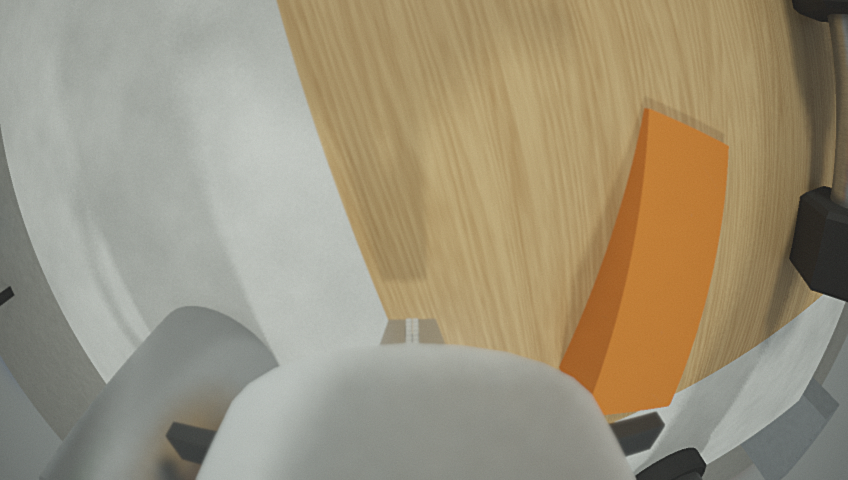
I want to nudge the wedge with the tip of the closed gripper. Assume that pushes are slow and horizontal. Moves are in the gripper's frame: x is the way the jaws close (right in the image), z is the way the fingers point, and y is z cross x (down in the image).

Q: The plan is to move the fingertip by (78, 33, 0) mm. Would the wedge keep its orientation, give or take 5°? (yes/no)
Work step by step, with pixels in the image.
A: The push goes from (412, 330) to (594, 379).
In the image, it goes mostly right.
The center of mass is at (650, 305).
The push's line passes below the center of mass.
Pushing right, below the center of mass, turns it counterclockwise.
Answer: no

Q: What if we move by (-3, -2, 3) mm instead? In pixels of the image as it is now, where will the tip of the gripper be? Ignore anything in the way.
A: (404, 320)

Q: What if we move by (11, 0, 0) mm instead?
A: (445, 329)
